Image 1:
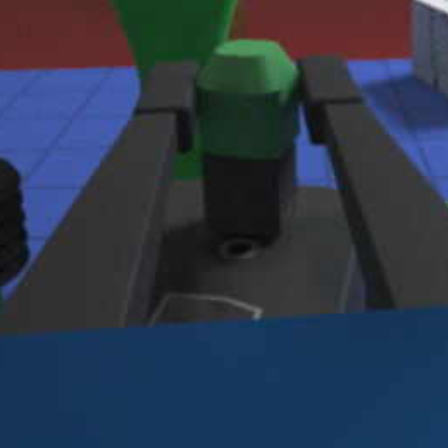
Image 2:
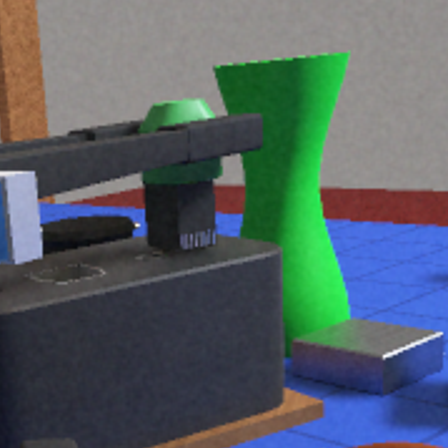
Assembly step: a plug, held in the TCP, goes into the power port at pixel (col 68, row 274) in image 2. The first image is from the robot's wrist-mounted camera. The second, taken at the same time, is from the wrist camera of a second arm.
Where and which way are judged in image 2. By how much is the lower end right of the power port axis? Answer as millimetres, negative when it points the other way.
29.7
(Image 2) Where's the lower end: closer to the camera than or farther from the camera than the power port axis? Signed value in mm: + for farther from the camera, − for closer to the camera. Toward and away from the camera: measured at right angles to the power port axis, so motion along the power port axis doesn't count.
17.5
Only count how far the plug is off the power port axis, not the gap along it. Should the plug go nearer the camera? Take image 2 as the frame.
Yes
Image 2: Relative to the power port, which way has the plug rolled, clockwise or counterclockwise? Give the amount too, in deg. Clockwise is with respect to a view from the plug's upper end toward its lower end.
8.4° clockwise
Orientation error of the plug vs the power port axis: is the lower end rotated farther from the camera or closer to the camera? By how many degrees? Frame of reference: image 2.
0.2° farther
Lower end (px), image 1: (254, 217)
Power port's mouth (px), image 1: (200, 327)
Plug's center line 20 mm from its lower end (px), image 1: (250, 123)
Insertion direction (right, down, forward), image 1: [0.03, 0.97, 0.23]
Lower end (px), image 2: (185, 244)
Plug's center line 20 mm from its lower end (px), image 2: (180, 165)
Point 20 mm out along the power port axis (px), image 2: (60, 190)
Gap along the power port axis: 1.5 mm
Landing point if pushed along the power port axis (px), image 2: (185, 250)
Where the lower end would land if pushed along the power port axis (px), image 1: (255, 224)
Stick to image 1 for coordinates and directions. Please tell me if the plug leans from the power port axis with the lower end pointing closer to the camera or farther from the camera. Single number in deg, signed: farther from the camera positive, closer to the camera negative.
0.3
